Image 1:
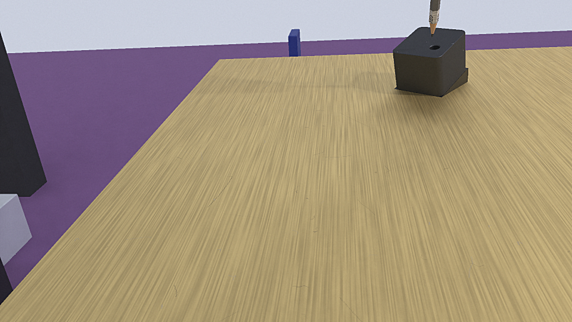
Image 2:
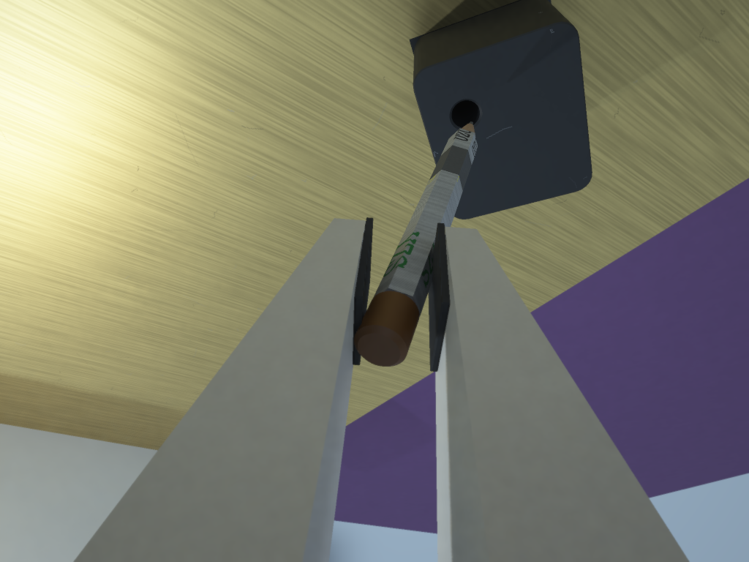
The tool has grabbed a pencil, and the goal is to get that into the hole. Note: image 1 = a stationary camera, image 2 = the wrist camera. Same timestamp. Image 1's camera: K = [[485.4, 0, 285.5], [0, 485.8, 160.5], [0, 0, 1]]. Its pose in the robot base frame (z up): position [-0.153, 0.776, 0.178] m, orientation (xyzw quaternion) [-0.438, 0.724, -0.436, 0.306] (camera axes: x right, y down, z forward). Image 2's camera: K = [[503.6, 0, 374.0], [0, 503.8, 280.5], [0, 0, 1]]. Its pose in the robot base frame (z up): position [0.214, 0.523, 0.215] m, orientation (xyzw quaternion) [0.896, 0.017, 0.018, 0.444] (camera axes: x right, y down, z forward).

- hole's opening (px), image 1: (434, 47)
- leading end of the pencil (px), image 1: (432, 36)
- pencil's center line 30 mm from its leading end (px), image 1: (434, 12)
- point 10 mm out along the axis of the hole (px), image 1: (434, 38)
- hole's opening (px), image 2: (465, 115)
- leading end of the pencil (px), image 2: (471, 123)
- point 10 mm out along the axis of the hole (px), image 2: (467, 125)
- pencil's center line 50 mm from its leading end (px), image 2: (447, 182)
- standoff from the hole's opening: 12.6 mm
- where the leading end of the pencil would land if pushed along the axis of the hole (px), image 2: (468, 110)
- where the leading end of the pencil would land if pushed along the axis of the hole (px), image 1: (432, 47)

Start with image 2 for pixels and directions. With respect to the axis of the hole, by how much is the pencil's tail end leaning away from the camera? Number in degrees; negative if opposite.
-6

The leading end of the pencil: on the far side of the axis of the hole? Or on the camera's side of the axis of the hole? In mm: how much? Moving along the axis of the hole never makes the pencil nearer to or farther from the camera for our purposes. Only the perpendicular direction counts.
camera's side, 1.5 mm

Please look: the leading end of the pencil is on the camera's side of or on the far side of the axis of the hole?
camera's side

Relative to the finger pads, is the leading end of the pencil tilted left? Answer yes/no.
no

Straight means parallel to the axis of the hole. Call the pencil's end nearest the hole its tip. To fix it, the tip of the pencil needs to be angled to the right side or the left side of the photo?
It needs to be angled to the left side.

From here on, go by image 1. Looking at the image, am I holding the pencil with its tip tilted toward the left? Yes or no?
Yes

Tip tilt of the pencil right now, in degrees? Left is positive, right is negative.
+7°
